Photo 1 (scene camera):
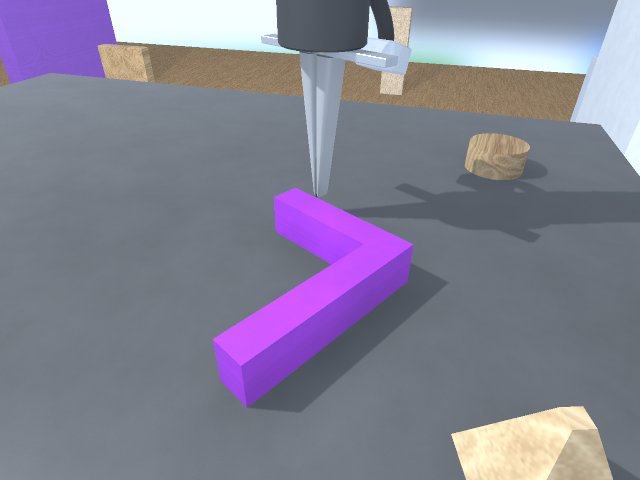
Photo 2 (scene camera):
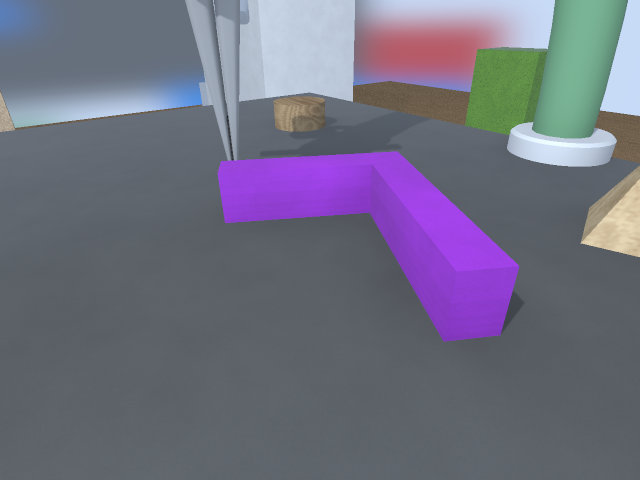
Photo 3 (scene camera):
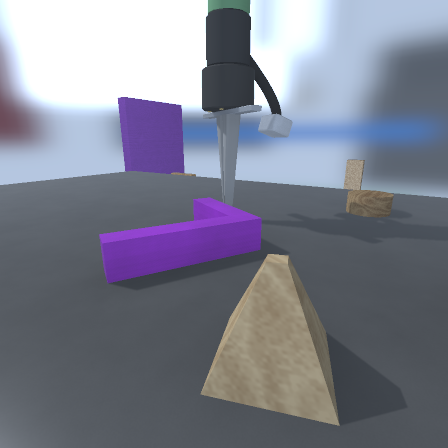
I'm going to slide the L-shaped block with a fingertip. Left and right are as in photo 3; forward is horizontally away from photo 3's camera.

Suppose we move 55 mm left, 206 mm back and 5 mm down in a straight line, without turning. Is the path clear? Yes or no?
No
